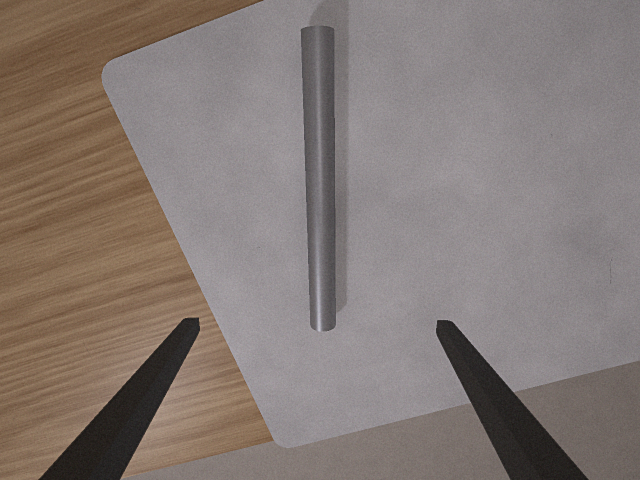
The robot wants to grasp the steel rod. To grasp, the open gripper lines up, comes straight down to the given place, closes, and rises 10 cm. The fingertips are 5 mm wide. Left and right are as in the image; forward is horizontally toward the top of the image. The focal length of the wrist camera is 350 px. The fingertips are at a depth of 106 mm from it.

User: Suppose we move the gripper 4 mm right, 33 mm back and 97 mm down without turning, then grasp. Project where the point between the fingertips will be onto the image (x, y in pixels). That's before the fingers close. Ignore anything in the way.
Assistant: (326, 283)

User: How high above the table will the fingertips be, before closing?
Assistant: 15 mm

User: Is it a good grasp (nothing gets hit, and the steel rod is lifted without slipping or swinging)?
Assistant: No.

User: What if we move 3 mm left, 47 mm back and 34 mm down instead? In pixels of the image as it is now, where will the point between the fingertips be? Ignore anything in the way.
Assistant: (311, 376)
